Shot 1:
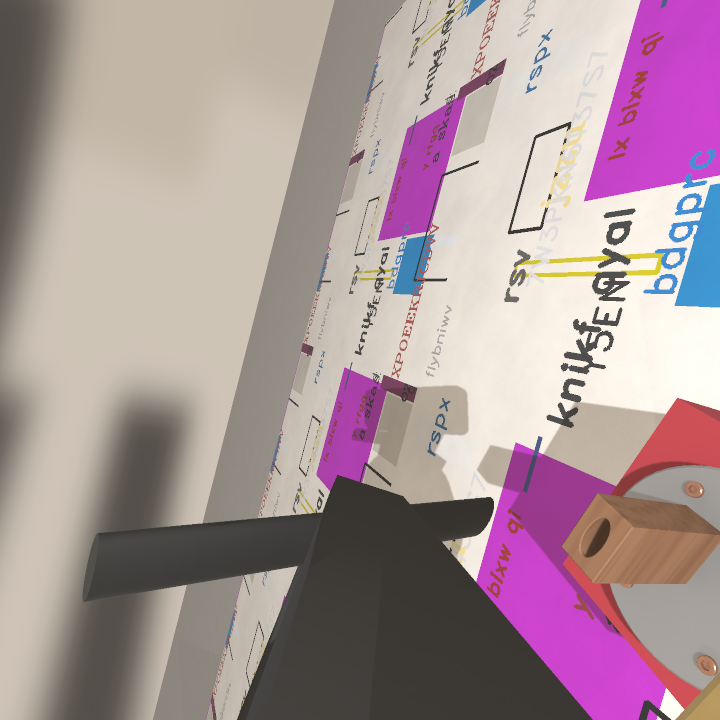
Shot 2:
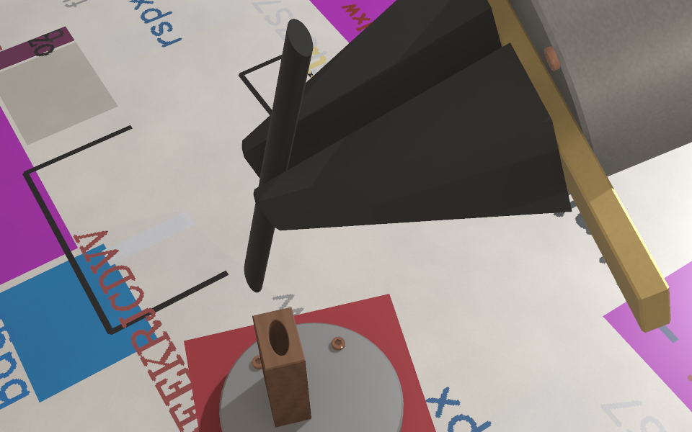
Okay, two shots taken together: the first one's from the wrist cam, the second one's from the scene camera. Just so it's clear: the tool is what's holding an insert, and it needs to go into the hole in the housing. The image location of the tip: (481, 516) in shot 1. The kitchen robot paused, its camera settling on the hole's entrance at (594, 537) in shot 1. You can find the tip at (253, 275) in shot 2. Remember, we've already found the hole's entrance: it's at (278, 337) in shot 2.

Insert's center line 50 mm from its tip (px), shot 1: (305, 539)
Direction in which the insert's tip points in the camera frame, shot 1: [0.79, 0.12, 0.60]
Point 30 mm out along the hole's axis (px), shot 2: (270, 286)
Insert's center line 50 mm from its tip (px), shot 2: (277, 150)
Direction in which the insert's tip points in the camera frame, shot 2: [-0.19, 0.63, 0.75]
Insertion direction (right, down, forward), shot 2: [0.01, 0.59, 0.80]
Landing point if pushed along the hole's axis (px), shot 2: (264, 340)
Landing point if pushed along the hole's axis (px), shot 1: (583, 525)

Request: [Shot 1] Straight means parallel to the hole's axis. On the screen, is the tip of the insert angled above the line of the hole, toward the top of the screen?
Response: Yes

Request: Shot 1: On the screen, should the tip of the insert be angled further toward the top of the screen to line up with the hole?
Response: No

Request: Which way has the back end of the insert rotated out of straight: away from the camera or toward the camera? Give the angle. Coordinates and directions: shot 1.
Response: Toward the camera, 10°

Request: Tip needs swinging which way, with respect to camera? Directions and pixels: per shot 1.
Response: Toward the camera.

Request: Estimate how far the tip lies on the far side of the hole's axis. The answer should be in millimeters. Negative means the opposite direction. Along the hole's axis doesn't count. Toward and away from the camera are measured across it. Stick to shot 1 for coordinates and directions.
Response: 3.1

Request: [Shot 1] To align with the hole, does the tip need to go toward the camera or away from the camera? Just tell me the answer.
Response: Toward
